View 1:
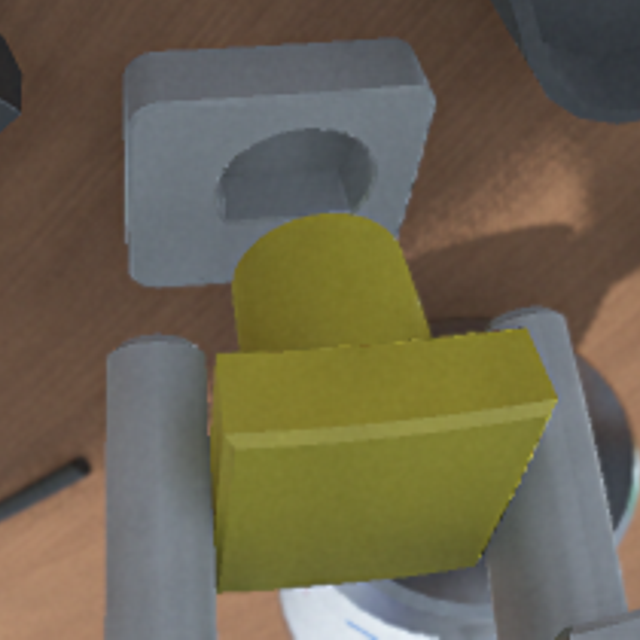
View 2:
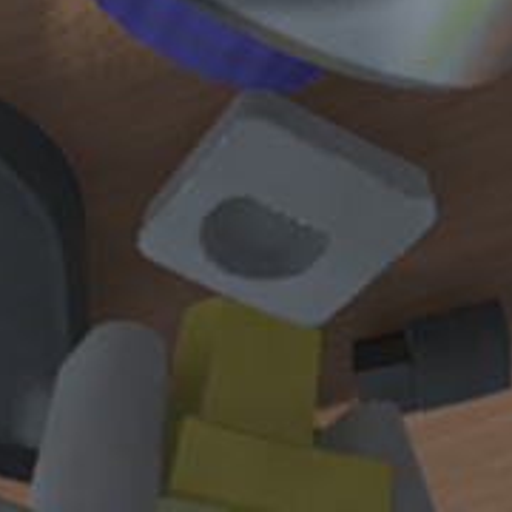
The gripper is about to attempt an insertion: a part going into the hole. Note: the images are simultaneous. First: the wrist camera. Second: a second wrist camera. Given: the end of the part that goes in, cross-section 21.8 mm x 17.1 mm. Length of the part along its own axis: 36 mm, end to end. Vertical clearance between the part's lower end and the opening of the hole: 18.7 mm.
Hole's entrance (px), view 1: (296, 188)
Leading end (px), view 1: (318, 279)
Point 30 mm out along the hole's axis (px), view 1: (341, 367)
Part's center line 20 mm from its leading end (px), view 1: (346, 401)
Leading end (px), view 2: (251, 328)
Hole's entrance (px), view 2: (264, 239)
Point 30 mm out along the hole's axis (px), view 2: (253, 369)
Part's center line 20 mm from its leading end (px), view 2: (234, 437)
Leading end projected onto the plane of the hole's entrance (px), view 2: (258, 253)
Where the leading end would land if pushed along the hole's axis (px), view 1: (291, 172)
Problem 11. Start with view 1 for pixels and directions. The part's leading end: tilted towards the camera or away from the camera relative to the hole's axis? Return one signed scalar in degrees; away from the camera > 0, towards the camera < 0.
11
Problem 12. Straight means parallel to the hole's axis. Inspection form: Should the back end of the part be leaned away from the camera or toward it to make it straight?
The back end should be leaned 11° away from the camera.
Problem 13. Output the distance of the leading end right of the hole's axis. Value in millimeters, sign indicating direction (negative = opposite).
-0.1
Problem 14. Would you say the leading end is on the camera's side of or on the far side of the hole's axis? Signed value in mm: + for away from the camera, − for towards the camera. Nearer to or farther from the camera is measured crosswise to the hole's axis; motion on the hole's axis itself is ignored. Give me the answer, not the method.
-3.7
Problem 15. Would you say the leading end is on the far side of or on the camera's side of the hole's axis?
Camera's side
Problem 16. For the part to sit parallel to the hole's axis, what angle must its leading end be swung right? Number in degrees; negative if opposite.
-1
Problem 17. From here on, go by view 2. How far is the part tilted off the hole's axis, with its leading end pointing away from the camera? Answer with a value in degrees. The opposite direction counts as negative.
-10
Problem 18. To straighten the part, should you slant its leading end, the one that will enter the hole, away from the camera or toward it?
away
